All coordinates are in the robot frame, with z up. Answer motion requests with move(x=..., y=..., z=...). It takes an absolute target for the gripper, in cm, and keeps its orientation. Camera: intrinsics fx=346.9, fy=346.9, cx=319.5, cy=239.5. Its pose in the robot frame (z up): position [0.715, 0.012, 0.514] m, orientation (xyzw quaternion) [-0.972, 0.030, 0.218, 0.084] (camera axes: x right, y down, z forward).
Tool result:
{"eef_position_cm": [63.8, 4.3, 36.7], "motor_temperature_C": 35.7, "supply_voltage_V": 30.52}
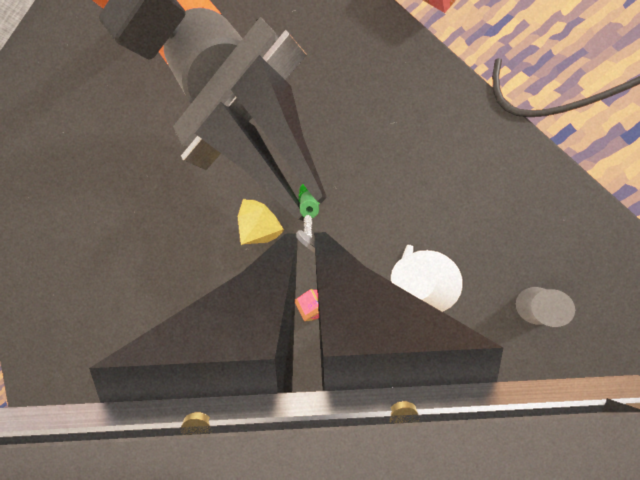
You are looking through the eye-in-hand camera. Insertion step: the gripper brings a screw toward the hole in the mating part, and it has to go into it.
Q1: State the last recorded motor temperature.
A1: 35.7 C

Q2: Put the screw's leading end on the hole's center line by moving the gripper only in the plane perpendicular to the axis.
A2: move(x=64.0, y=4.7, z=36.9)
